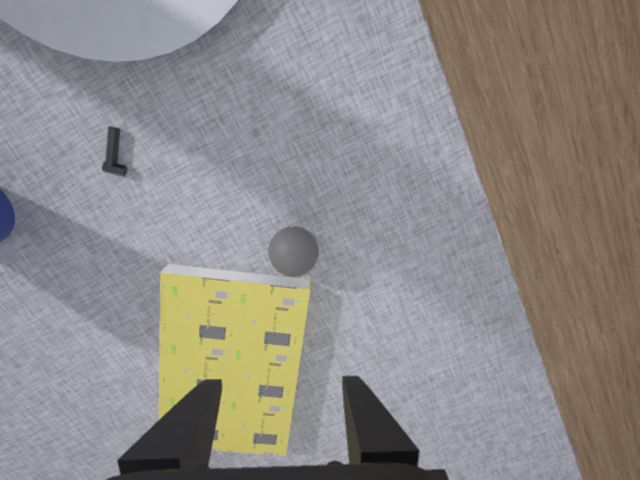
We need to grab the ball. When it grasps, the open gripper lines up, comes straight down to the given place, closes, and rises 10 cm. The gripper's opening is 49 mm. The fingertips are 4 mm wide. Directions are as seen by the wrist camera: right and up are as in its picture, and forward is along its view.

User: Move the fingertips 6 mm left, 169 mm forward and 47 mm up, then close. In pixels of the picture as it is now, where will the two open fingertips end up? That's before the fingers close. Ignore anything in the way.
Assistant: (265, 252) and (323, 252)

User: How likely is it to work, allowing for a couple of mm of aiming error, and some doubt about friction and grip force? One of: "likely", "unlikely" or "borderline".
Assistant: likely

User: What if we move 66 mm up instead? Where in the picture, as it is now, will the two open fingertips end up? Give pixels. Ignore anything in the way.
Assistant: (222, 221) and (341, 220)

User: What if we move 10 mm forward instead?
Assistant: (229, 374) and (341, 371)

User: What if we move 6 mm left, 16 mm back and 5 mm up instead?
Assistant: (195, 386) and (329, 383)
